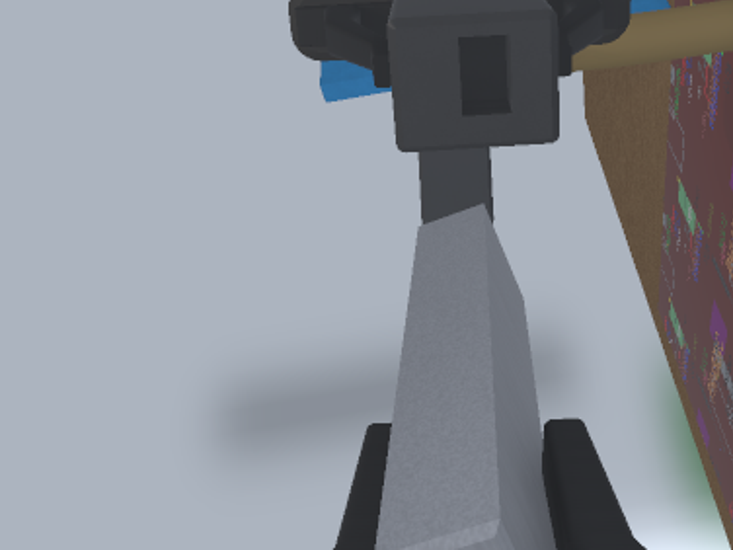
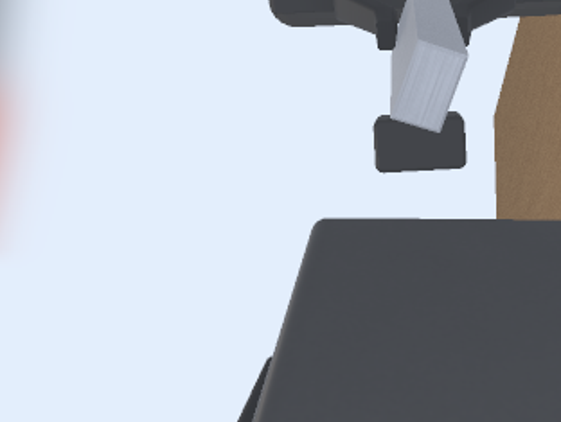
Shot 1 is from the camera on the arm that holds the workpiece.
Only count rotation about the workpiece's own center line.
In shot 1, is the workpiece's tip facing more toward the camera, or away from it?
away

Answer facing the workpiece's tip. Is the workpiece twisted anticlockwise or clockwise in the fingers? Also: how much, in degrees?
22° clockwise
